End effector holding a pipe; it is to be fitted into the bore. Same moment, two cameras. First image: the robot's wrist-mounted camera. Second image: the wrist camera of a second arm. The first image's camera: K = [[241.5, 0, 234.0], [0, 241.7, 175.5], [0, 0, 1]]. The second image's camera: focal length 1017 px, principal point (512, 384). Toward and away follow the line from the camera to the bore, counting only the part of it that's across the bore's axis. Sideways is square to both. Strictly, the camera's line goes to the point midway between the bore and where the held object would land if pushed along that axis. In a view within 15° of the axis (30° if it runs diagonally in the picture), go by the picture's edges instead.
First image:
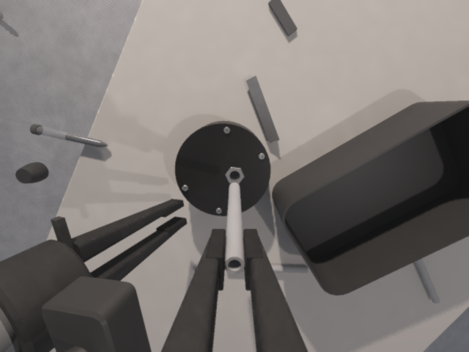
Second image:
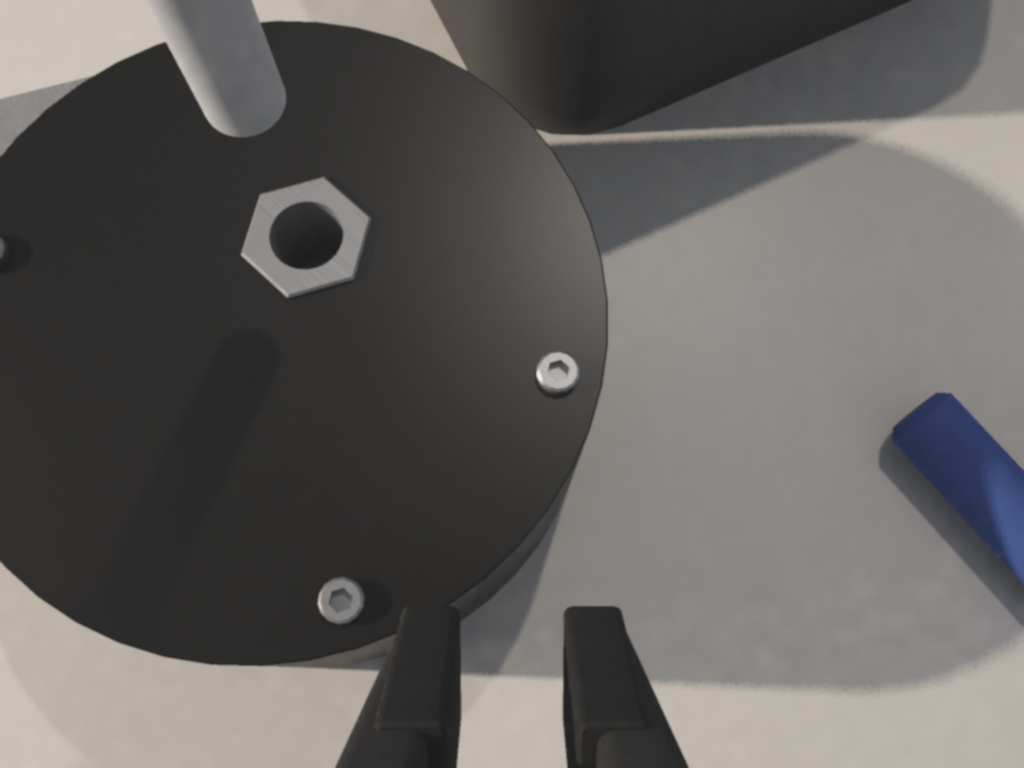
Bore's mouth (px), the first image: (234, 175)
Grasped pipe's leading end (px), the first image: (234, 187)
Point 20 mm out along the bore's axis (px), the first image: (234, 180)
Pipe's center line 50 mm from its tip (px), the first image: (234, 207)
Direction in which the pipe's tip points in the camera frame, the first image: [0.00, -0.27, 0.96]
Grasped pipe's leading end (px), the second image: (244, 100)
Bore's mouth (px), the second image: (306, 235)
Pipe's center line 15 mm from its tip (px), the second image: (212, 28)
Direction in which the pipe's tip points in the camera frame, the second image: [-0.01, 0.27, 0.96]
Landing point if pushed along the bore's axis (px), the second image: (305, 237)
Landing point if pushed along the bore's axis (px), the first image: (234, 175)
